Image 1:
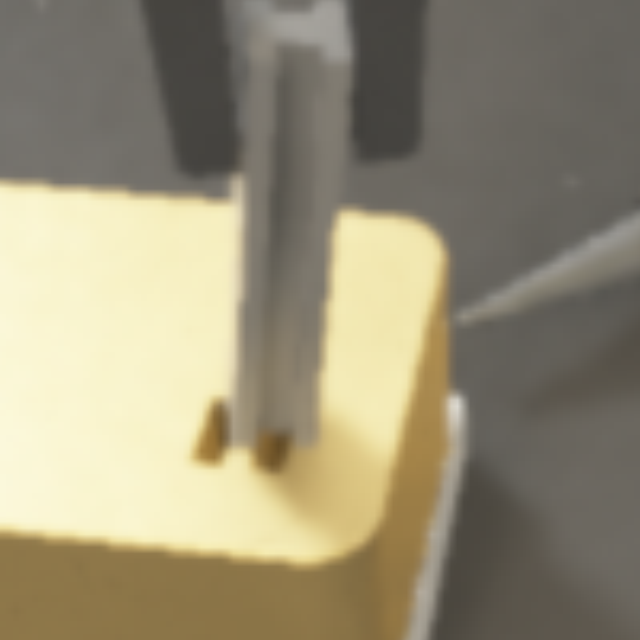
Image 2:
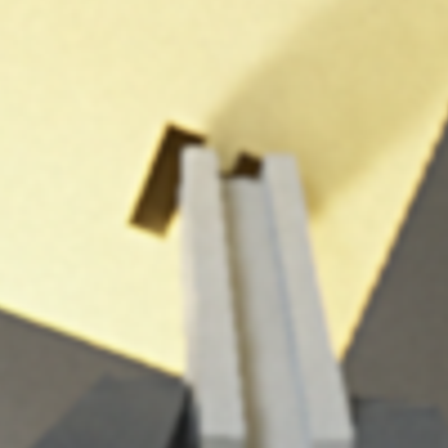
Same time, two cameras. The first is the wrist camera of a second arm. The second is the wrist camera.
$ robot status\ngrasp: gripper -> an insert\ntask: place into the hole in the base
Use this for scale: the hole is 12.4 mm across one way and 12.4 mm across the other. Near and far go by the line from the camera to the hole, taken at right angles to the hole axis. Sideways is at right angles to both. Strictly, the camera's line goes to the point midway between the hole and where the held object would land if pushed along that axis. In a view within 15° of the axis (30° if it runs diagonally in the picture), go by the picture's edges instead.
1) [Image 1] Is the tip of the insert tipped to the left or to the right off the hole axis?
Left
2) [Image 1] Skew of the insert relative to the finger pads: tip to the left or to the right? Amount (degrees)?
Left, 7°
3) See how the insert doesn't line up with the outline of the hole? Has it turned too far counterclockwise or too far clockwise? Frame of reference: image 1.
counterclockwise
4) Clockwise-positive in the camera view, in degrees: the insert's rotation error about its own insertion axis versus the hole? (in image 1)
-17°
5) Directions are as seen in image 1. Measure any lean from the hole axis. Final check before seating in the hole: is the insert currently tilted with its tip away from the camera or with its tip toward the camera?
It is tilted with its tip 3° away from the camera.
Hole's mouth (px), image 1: (245, 433)
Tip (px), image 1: (271, 416)
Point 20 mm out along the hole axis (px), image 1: (228, 319)
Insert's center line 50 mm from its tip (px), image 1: (291, 111)
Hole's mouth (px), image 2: (202, 195)
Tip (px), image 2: (236, 202)
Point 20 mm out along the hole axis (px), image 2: (179, 259)
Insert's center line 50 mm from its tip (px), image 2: (264, 431)
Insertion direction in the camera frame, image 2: [-0.08, -0.37, 0.92]
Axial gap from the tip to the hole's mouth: 0.0021 m
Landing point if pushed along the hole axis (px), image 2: (238, 195)
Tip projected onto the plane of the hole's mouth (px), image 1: (273, 428)
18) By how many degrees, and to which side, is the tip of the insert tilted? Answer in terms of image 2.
8° to the left
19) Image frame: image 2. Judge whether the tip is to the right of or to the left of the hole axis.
Right
